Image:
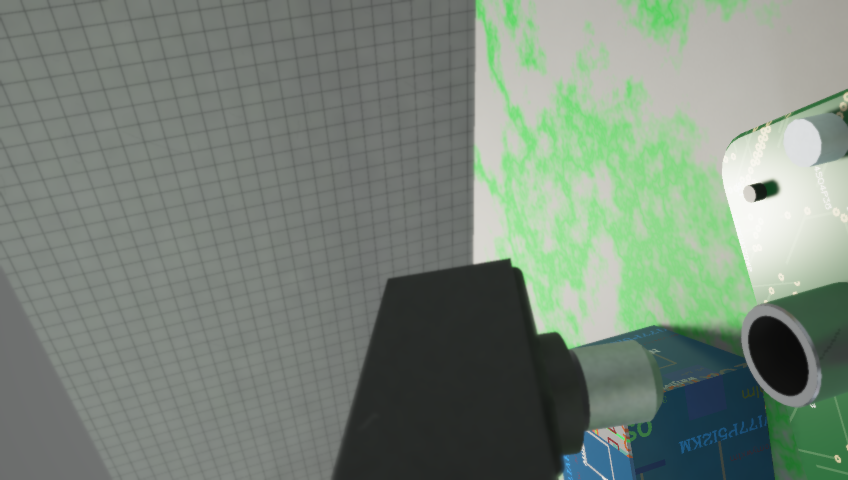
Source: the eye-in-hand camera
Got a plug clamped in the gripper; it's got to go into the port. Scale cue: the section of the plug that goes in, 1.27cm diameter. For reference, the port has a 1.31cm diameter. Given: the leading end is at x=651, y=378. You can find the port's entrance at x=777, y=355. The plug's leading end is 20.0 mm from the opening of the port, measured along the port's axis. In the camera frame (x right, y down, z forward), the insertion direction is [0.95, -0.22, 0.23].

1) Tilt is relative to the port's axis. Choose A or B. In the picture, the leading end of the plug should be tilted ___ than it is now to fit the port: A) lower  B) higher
B

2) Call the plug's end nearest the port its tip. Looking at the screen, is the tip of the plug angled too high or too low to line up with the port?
Too low

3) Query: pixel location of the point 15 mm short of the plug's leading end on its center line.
x=558, y=392

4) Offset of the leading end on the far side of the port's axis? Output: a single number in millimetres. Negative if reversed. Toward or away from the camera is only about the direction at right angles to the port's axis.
3.6

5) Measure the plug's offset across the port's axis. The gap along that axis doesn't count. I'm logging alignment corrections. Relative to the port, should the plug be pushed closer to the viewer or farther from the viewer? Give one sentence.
It should be pushed closer to the viewer.

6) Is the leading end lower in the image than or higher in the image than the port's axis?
higher

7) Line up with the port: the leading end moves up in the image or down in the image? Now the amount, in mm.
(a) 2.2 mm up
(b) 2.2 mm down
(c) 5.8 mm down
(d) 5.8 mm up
b

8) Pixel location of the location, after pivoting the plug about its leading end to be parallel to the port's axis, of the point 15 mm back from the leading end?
x=565, y=404

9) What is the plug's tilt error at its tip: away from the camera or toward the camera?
The tip is off by 7° toward the camera.

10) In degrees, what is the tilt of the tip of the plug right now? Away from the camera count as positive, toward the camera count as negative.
-7°

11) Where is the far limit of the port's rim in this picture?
x=753, y=362

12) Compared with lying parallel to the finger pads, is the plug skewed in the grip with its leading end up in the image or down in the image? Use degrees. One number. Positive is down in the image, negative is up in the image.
5
